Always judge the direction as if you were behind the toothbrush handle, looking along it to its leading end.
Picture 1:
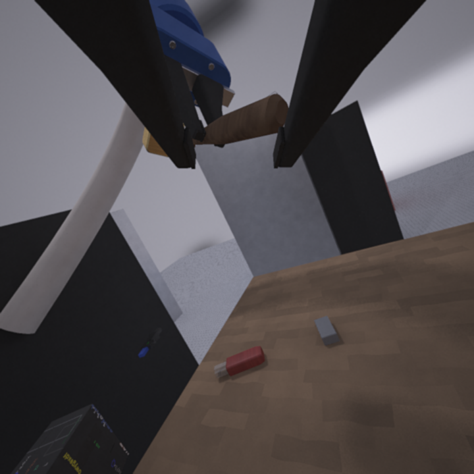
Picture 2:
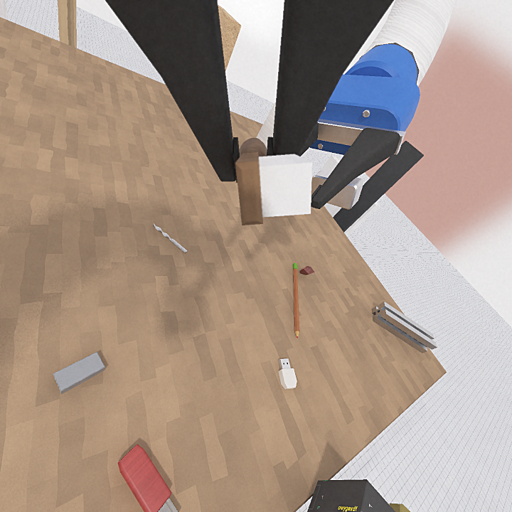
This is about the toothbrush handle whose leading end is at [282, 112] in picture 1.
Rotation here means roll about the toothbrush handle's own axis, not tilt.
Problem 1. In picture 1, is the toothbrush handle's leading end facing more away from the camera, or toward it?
Toward

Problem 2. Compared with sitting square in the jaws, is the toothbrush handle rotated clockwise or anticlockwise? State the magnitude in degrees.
Anticlockwise, 4°

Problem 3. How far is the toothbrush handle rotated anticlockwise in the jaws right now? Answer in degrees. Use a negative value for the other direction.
+4
